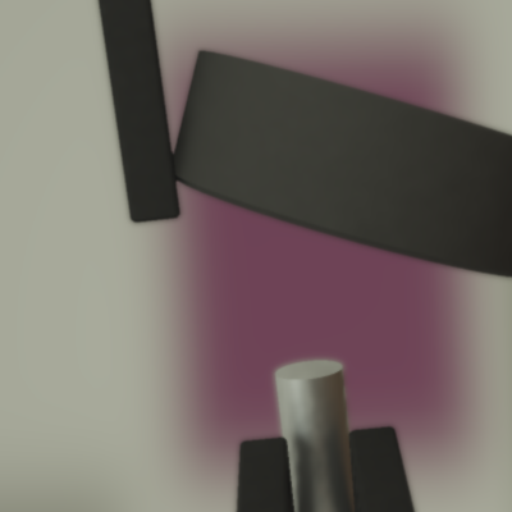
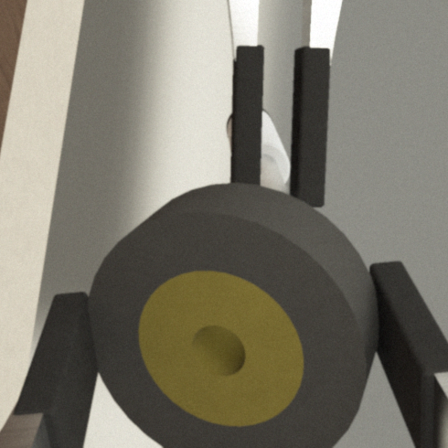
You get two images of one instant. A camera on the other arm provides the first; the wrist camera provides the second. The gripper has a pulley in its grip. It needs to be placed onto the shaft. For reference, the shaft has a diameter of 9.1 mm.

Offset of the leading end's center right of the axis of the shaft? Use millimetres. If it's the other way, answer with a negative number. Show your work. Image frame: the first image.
Leading end at [353, 225], shaft at [308, 369]
Gap along the axis ≈ 17.3 mm
Pushed straight on, it lands at [365, 347]
Its miss has a component of 58.8 px right
Scale that way ≈ 7.38 px/mm
Offset = 58.8 / 7.38 = 8.0 mm
Final answer: 8.0

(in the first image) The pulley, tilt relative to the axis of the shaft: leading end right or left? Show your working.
Leading end at [353, 225]
10 mm back along its center line: [373, 153]
If it were straight, that would be at [346, 150]
The difference has a component of 26.9 px right
At about 7.47 px/mm, that's 26.9 / 7.47 = 3.6 mm
Its rear end leans asin(3.6 / 10) = 21° that way, so its leading end points left
Final answer: Left

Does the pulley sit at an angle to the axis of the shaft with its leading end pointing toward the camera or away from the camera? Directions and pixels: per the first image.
Toward

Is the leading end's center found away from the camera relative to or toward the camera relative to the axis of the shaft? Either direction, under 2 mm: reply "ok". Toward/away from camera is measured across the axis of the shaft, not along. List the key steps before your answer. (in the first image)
The first image: leading end at [353, 225], shaft at [308, 369]
The second image: leading end at [247, 307], shaft at [282, 236]
Let g be the gap along the axis, d the offset away from the first image's camera, and s the offset to the right in the first image
s ≈ 8.0 mm
In the first image it looks 18.8 mm out along the axis: 0.96 g + 0.27 d - 0.01 s = 18.8
In the second image it looks 11.1 mm out along the axis: 0.37 g + 0.87 d - 0.31 s = 11.1
Solving: g = 17.4 mm, d = 8.2 mm
Final answer: Away
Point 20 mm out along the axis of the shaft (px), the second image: [293, 275]
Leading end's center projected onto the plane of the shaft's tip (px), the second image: [242, 271]
